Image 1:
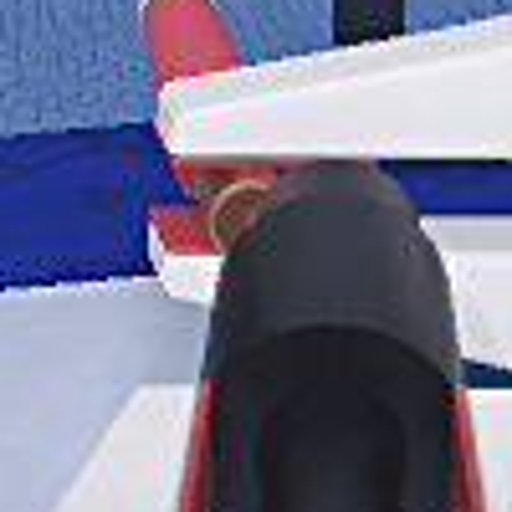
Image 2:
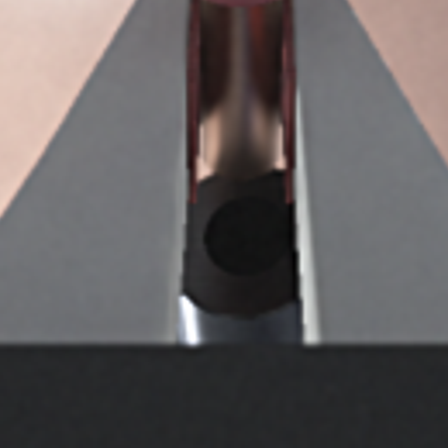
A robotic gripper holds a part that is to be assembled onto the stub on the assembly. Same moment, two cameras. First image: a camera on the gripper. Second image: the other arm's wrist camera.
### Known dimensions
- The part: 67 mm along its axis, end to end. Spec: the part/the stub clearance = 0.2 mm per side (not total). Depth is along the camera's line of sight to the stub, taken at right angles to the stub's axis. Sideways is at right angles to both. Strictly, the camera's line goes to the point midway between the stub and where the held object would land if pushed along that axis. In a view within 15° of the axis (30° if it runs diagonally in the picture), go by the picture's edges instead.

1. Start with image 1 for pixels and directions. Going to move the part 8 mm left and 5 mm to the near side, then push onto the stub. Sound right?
No. Tilt the part's rear end 10.4° right, pivoting on its leading end. Then make that move, and slide it straight on.
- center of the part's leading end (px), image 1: (333, 240)
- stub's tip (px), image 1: (251, 223)
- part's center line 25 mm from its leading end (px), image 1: (332, 342)
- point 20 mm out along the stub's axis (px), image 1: (273, 285)
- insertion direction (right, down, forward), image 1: [-0.18, -0.16, 0.97]
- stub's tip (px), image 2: (241, 155)
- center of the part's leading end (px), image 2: (247, 234)
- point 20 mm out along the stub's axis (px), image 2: (240, 282)
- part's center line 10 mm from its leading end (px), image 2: (254, 289)
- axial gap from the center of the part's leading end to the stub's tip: 3 mm
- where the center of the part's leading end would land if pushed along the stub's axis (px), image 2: (247, 212)
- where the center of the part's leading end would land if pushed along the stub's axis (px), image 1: (329, 231)
